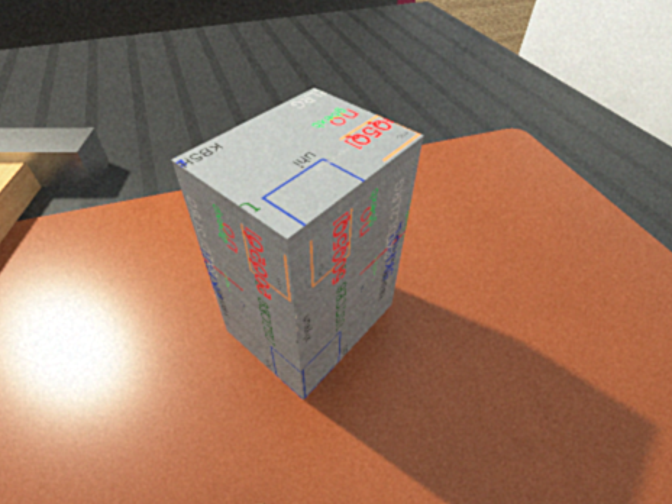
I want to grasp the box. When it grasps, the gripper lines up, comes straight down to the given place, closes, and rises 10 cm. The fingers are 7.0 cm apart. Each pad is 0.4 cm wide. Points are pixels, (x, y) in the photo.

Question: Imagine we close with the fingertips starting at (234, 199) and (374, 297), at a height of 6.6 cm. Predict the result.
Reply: It's held firmly, and lifts cleanly.
